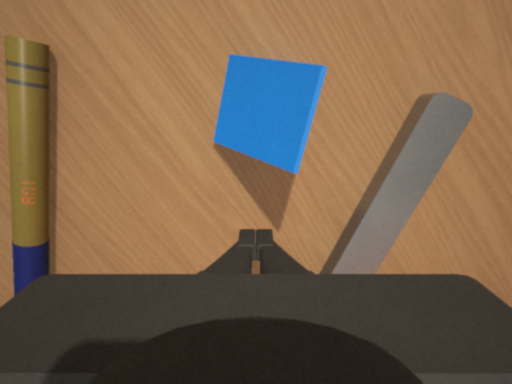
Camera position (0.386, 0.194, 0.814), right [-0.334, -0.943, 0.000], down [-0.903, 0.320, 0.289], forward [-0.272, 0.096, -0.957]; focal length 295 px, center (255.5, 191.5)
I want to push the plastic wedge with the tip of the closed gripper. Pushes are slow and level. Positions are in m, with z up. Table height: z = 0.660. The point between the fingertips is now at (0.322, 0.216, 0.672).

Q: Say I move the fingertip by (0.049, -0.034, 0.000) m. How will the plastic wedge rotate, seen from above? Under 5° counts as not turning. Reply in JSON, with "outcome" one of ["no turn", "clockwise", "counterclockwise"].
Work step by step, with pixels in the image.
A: The push goes from (255, 236) to (288, 125).
In the image, it goes mostly up.
The center of mass is at (272, 112).
The push's line passes right of the center of mass.
Pushing up, right of the center of mass, turns it counterclockwise.
Answer: {"outcome": "counterclockwise"}

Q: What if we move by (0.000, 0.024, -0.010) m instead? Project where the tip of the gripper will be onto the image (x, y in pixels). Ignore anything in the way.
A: (215, 241)
